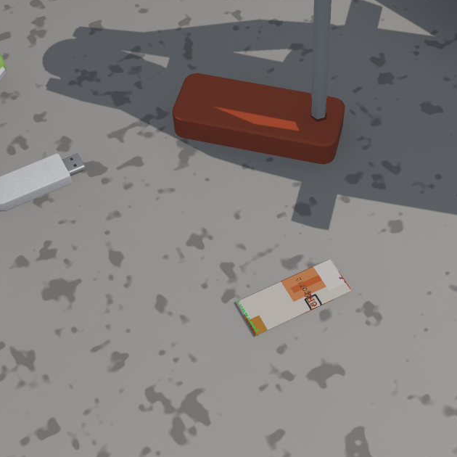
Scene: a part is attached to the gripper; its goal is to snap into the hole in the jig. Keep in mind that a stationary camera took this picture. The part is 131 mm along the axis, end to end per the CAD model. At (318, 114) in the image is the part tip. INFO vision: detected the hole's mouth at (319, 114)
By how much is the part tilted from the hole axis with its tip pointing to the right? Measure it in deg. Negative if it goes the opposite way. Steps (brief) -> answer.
Tip at (318, 114)
50 mm back along its center line: (322, 14)
If it were straight, that would be at (326, 18)
The difference has a component of 4.1 px to the left
At about 2.87 px/mm, that's 4.1 / 2.87 = 1.4 mm
Its tail end leans asin(1.4 / 50) = 2° that way, so its tip points to the right
Final answer: 2
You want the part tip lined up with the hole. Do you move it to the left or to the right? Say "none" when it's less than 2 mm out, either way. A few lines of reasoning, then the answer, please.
Tip at (318, 114), hole at (319, 114)
Gap along the axis ≈ 1.6 mm
Pushed straight in, it lands at (318, 117)
Its miss has a component of 0.5 px to the left
Scale that way ≈ 2.53 px/mm
Offset = 0.5 / 2.53 = 0.2 mm
Final answer: none
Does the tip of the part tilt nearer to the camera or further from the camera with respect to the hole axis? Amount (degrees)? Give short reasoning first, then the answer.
Tip at (318, 114)
50 mm back along its center line: (322, 14)
If it were straight, that would be at (326, 18)
The difference has a component of 3.8 px further from the camera
At about 1.96 px/mm, that's 3.8 / 1.96 = 1.9 mm
Its tail end leans asin(1.9 / 50) = 2° that way, so its tip points nearer to the camera
Final answer: Nearer, 2°
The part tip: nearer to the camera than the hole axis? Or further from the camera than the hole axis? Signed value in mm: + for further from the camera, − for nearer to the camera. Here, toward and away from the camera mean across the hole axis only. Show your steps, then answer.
Tip at (318, 114), hole at (319, 114)
Gap along the axis ≈ 1.6 mm
Pushed straight in, it lands at (318, 117)
Its miss has a component of 2.3 px nearer to the camera
Scale that way ≈ 1.9 px/mm
Offset = 2.3 / 1.9 = 1.2 mm
Final answer: -1.2
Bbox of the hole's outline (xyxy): [311, 108, 326, 120]
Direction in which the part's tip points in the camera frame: [0.03, 0.62, 0.79]
